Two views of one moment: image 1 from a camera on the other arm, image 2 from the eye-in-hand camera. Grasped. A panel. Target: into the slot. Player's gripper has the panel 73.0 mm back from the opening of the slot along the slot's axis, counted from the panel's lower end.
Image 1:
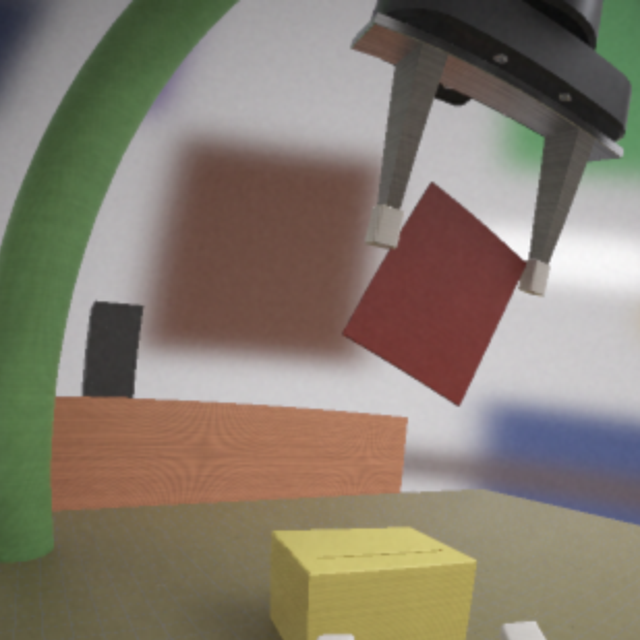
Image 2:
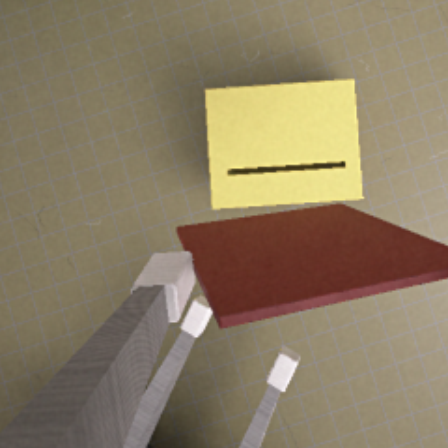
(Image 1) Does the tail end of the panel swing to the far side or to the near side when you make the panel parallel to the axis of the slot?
near side
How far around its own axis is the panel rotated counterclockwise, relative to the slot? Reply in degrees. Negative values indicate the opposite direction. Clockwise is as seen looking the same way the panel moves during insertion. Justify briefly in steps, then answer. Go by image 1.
Across its leading end, its midline runs from [343, 334] to [457, 406]
Matched to the slot, that would run from [343, 334] to [457, 406]
So it's rolled about 0°
Answer: 0
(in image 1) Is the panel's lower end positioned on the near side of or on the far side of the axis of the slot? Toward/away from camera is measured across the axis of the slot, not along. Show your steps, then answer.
Leading end at [404, 372], slot at [382, 553]
Gap along the axis ≈ 73.0 mm
Pushed straight in, it lands at [386, 560]
Its miss has a component of 6.7 px to the near side
Scale that way ≈ 0.73 px/mm
Offset = 6.7 / 0.73 = 9.2 mm
Answer: near side
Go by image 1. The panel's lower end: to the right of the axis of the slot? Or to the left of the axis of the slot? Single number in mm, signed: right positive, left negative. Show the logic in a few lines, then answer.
Leading end at [404, 372], slot at [382, 553]
Gap along the axis ≈ 73.0 mm
Pushed straight in, it lands at [386, 560]
Its miss has a component of 3.7 px right
Scale that way ≈ 2.49 px/mm
Offset = 3.7 / 2.49 = 1.5 mm
Answer: +1.5
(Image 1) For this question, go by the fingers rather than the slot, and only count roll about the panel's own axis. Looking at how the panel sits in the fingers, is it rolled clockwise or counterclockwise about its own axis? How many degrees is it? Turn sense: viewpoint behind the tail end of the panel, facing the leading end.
0°
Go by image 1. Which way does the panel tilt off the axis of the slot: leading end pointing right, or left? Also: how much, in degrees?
left, 20°
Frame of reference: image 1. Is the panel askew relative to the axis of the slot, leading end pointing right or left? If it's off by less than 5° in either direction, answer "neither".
left
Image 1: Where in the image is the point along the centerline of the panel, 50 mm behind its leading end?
[458, 266]
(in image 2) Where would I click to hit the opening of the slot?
[285, 168]
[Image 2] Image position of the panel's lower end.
[263, 217]
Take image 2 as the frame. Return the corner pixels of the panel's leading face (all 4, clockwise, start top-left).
[177, 226], [339, 203], [340, 209], [177, 233]
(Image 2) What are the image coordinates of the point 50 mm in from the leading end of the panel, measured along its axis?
[319, 257]
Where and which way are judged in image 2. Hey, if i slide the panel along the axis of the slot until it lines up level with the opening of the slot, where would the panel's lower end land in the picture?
[280, 187]
